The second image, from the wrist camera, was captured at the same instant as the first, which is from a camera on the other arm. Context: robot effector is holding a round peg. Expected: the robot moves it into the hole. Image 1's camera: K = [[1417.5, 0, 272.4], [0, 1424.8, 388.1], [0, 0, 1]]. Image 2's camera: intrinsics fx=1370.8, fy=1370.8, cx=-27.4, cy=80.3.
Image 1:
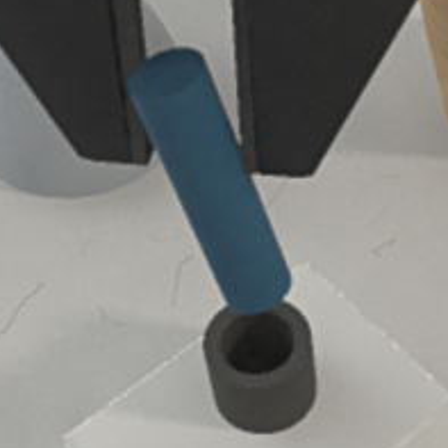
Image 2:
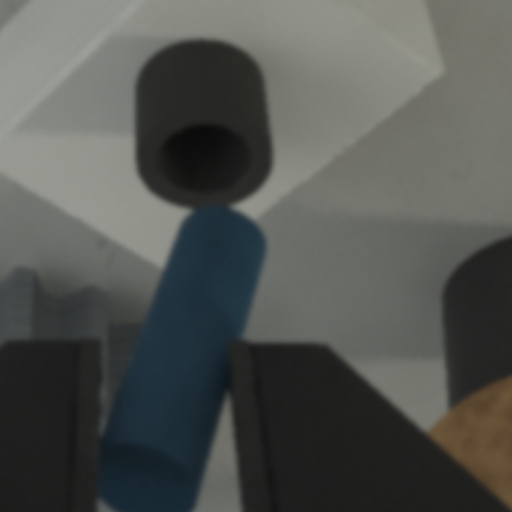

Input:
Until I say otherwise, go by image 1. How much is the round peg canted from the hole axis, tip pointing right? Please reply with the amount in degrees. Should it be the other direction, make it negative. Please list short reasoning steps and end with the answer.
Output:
Tip at (258, 287)
30 mm back along its center line: (168, 79)
If it were straight, that would be at (230, 109)
The difference has a component of 57.0 px left
At about 10.04 px/mm, that's 57.0 / 10.04 = 5.7 mm
Its tail end leans asin(5.7 / 30) = 11° that way, so its tip points right
=> 11

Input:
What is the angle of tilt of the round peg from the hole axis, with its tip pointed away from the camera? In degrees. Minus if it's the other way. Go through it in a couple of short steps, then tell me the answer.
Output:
If it were straight, the round peg would be seen about 36° from end-on
It's seen about 49° from end-on
Its tail end leans 49 - 36 = 13° away from the camera, so its tip points toward the camera
=> -13
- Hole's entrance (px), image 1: (257, 341)
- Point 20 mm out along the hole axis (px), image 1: (241, 241)
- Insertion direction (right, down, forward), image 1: [0.08, 0.52, 0.85]
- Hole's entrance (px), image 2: (204, 161)
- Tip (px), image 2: (221, 242)
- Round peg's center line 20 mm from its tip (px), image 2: (174, 387)
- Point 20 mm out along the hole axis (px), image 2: (214, 315)
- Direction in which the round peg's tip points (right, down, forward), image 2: [0.34, -0.49, 0.80]
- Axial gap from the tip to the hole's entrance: 11.2 mm
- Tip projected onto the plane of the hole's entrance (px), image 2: (215, 160)
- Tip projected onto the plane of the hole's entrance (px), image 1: (266, 341)

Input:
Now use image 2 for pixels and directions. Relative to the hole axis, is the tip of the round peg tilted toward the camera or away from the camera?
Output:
Away

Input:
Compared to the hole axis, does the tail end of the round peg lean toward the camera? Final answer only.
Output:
Yes
